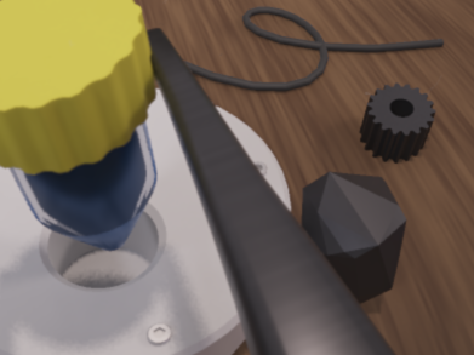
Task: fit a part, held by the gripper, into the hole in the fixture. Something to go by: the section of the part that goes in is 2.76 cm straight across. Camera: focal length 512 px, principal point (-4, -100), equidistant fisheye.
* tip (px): (112, 239)
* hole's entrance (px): (102, 238)
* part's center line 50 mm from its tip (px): (60, 99)
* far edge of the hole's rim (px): (97, 196)
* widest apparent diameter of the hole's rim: 113 px
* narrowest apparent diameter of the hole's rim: 88 px
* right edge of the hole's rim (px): (158, 228)
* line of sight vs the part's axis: 33°
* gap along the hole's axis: 9.4 mm
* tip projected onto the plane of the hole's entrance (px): (114, 257)
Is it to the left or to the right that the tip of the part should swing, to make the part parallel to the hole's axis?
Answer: left
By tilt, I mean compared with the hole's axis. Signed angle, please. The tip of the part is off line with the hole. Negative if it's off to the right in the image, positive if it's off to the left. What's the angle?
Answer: -7°
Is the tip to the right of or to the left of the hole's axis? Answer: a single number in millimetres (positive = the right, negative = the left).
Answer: 2.4
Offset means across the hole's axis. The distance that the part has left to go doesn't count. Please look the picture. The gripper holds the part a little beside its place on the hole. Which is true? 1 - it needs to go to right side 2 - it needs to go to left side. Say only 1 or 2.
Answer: 2
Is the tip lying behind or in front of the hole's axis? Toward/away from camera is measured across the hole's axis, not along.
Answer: in front
